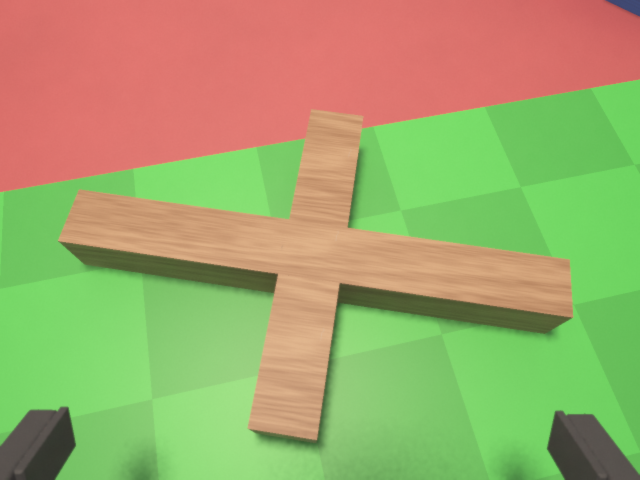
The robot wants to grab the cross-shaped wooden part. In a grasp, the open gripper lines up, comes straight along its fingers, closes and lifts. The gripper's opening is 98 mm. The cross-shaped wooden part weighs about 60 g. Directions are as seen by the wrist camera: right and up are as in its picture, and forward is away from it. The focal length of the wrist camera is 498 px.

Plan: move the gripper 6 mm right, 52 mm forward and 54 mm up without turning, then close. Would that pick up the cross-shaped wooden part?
No

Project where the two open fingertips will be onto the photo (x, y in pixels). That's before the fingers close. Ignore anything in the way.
[175, 187] and [490, 190]
